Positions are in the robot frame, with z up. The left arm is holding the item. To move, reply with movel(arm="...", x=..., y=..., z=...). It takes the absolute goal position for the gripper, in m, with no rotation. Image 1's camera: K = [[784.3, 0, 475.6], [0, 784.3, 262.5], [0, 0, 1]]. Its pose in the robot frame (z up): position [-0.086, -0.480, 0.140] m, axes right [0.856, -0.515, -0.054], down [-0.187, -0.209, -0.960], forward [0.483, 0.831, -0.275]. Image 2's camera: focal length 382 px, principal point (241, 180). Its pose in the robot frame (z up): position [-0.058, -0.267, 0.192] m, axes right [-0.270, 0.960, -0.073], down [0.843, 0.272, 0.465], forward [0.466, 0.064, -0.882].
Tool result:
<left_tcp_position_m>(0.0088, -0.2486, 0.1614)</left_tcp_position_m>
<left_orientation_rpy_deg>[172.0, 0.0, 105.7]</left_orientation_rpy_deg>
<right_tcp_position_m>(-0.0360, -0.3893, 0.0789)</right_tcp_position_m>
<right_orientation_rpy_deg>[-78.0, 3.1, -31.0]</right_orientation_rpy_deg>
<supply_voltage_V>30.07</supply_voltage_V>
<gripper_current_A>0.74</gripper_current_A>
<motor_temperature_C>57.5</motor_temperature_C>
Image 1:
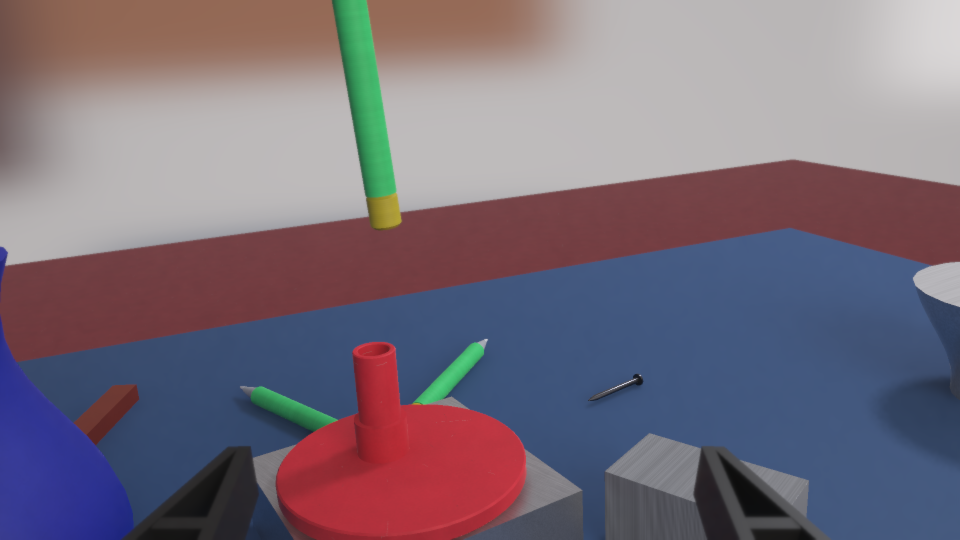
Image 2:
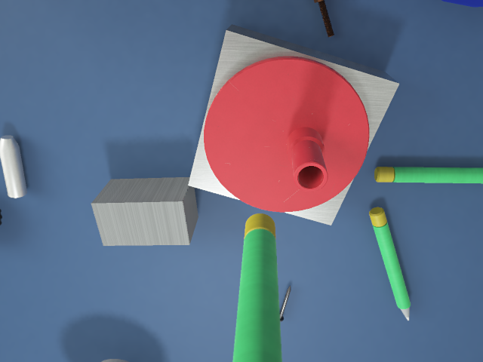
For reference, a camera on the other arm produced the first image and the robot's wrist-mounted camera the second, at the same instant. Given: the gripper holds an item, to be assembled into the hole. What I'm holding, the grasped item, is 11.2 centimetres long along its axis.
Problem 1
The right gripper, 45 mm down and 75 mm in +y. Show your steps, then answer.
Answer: Now at (-0.0360, -0.3893, 0.0789)
Move by (0.0000, 0.0750, -0.0450)
x: -0.0360 + 0.0000 = -0.0360
y: -0.3893 + 0.0750 = -0.3143
z: 0.0789 - 0.0450 = 0.0339
Final answer: movel(arm="right", x=-0.0360, y=-0.3143, z=0.0339)
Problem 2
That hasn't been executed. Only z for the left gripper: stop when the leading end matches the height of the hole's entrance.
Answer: movel(arm="left", x=0.0088, y=-0.2486, z=0.1104)
